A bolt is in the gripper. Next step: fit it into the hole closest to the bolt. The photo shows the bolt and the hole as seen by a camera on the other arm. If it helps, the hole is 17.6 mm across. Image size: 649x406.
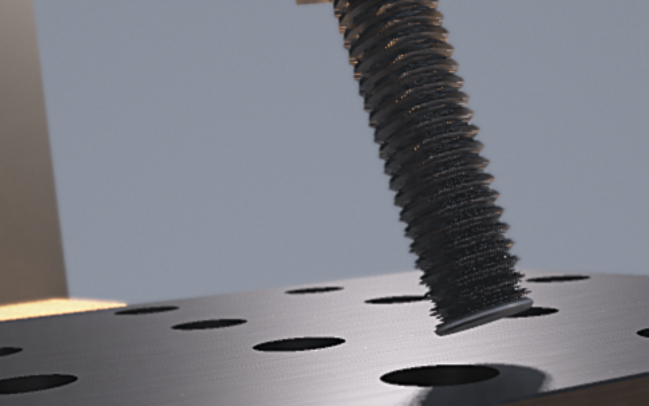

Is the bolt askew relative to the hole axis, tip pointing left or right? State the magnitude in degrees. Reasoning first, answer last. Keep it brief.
Tip at (485, 321)
30 mm back along its center line: (425, 133)
If it were straight, that would be at (477, 115)
The difference has a component of 52.4 px left
At about 6.8 px/mm, that's 52.4 / 6.8 = 7.7 mm
Its rear end leans asin(7.7 / 30) = 15° that way, so its tip points right
Answer: 15° right
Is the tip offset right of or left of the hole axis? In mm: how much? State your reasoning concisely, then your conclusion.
Tip at (485, 321), hole at (439, 374)
Gap along the axis ≈ 6.5 mm
Pushed straight in, it lands at (486, 363)
Its miss has a component of 48.0 px right
Scale that way ≈ 6.77 px/mm
Offset = 48.0 / 6.77 = 7.1 mm
Answer: 7.1 mm right
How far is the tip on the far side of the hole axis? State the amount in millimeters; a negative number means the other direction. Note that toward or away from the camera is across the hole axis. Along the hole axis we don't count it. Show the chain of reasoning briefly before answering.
Tip at (485, 321), hole at (439, 374)
Gap along the axis ≈ 6.5 mm
Pushed straight in, it lands at (486, 363)
Its miss has a component of 9.0 px away from the camera
Scale that way ≈ 1.19 px/mm
Offset = 9.0 / 1.19 = 7.6 mm
Answer: 7.6
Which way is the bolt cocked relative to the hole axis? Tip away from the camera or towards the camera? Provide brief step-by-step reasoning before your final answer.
If it were straight, the bolt would be seen about 82° from end-on
It's seen about 93° from end-on
Its rear end leans 93 - 82 = 11° away from the camera, so its tip points towards the camera
Answer: Towards
